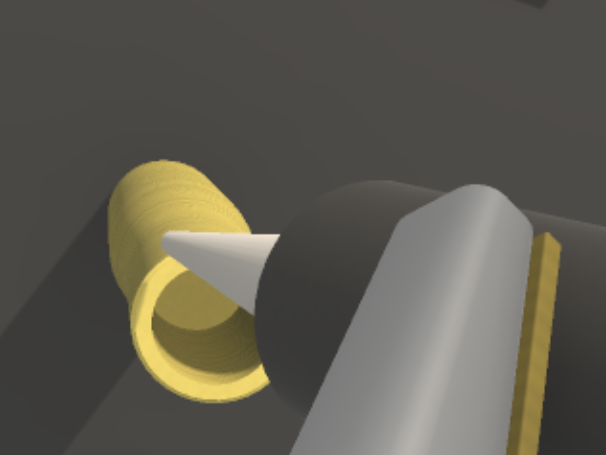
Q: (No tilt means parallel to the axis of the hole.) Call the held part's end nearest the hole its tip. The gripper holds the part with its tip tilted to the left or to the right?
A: The tip is tilted to the left.
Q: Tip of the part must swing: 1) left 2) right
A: 2
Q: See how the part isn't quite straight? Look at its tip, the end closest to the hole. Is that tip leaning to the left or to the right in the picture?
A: Left
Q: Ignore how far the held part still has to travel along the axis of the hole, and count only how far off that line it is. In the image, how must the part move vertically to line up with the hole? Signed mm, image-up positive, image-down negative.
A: -8.4 mm
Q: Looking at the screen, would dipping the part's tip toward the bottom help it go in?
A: Yes
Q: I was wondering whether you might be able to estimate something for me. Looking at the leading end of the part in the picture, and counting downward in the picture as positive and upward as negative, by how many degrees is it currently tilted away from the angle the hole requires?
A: -3.3°
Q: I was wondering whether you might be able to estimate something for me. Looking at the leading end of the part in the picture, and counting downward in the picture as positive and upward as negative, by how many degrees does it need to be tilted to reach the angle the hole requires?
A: +3.3°
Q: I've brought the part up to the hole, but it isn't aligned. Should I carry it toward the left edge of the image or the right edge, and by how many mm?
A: The right edge, 3.5 mm
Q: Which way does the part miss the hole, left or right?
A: left
